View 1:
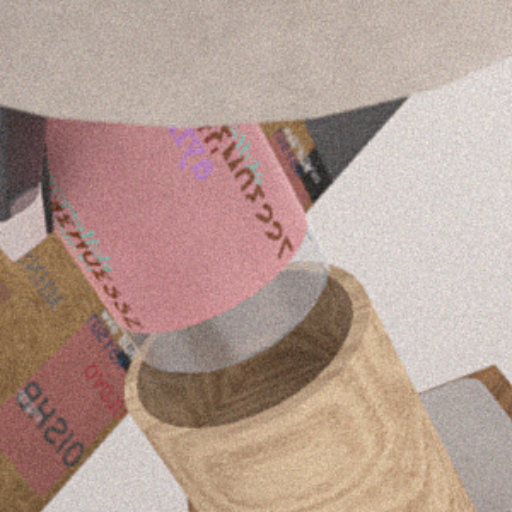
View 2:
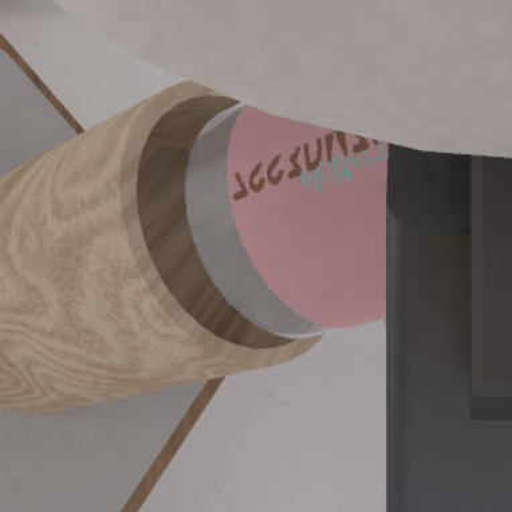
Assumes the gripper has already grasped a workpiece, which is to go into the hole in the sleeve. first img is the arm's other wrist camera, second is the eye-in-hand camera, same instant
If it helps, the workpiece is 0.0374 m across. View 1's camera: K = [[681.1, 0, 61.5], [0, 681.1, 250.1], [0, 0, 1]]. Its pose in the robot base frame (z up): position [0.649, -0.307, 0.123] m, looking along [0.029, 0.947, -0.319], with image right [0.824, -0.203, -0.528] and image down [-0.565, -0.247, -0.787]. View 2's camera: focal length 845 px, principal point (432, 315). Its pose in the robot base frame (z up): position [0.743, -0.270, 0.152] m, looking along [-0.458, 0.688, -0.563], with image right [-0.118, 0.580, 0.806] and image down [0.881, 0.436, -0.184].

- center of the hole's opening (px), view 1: (237, 341)
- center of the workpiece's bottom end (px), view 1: (231, 307)
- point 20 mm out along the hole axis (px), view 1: (185, 256)
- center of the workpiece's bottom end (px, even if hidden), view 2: (273, 224)
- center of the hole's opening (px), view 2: (248, 221)
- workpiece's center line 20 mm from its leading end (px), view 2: (370, 189)
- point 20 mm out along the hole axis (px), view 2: (339, 188)
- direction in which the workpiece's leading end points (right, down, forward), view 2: [-0.81, 0.19, 0.56]
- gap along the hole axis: 6.5 mm
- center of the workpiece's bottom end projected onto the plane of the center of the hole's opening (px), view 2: (245, 234)
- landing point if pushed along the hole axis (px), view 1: (247, 334)
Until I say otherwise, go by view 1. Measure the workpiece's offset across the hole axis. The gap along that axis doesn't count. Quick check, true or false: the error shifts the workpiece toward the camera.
False
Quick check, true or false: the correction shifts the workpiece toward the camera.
True
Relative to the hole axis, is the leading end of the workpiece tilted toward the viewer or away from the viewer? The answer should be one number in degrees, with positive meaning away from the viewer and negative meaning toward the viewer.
0
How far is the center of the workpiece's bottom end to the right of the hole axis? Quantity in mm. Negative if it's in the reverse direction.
2.3
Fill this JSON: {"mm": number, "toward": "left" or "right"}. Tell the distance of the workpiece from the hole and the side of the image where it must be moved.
{"mm": 2.3, "toward": "left"}
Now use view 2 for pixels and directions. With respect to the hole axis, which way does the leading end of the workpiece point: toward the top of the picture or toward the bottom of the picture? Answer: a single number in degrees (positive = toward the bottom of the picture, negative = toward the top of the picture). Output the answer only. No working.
0
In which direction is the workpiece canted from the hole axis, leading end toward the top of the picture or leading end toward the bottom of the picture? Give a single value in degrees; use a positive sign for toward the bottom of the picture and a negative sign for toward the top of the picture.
0
